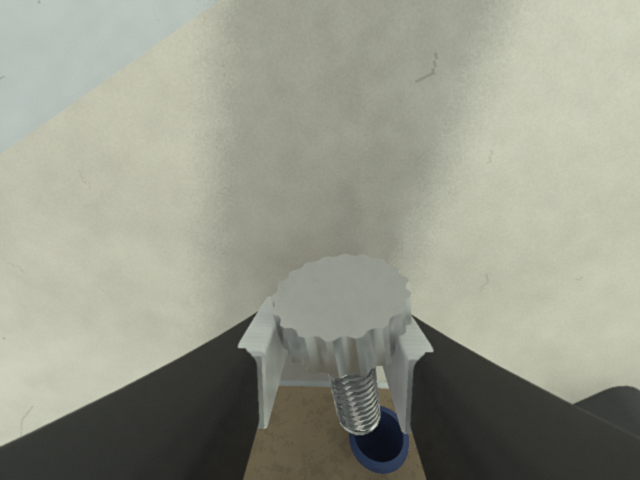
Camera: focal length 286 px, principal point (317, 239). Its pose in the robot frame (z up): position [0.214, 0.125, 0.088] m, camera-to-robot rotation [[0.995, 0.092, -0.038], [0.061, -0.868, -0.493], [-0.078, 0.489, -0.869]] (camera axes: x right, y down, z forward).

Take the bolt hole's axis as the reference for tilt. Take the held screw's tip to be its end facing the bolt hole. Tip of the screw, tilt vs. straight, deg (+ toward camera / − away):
2.1°
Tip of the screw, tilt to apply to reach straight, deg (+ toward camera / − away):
-2.1°
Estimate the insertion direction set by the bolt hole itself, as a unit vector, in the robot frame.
[0.14, -0.99, 0.00]
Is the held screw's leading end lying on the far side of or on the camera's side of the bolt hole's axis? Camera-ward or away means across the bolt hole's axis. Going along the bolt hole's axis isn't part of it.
far side
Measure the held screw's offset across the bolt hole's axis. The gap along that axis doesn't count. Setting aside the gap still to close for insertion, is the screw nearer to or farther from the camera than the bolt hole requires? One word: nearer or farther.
farther
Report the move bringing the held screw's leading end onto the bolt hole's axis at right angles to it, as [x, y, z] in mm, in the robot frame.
[5.0, 0.7, 3.1]
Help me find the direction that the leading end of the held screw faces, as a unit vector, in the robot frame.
[0.23, -0.97, 0.05]
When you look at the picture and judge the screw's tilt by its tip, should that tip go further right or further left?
The tip should go further left.
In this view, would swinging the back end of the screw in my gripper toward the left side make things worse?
Yes
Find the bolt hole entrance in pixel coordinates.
(378, 434)
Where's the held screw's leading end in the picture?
(358, 413)
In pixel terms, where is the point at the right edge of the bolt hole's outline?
(403, 437)
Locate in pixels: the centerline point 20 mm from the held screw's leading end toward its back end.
(350, 361)
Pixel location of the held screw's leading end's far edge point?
(359, 393)
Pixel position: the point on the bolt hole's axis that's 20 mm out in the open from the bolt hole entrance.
(380, 387)
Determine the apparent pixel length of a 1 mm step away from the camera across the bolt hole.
4.0
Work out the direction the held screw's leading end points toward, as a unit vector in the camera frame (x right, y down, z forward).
[0.16, 0.89, 0.43]
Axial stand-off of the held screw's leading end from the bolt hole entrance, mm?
4 mm
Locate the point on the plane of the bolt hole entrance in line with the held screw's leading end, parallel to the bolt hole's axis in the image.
(358, 421)
